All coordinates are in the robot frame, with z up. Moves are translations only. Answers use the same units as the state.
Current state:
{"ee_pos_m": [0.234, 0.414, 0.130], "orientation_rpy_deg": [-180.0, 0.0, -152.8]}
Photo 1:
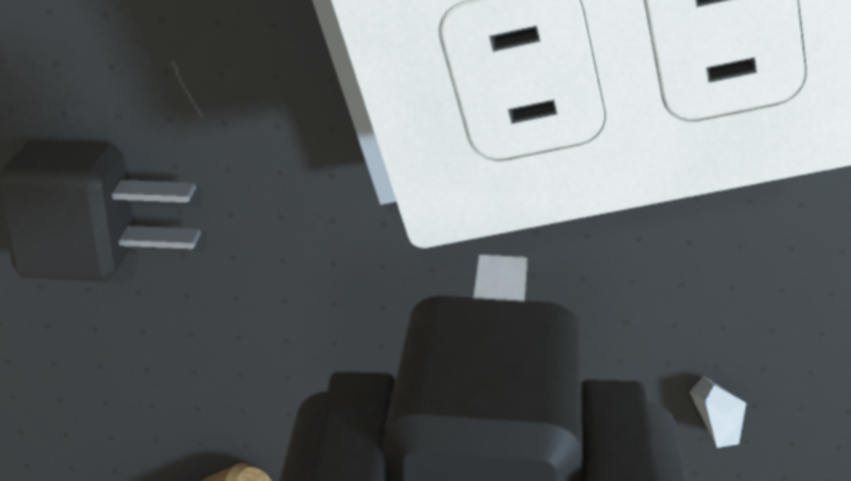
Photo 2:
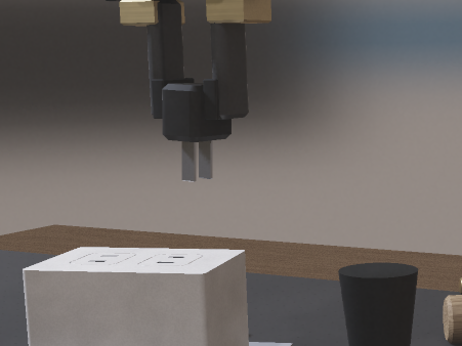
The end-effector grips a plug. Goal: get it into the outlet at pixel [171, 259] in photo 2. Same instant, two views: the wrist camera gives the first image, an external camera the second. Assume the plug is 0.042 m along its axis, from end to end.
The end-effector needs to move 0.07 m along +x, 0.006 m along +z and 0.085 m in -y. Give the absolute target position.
[0.304, 0.329, 0.136]
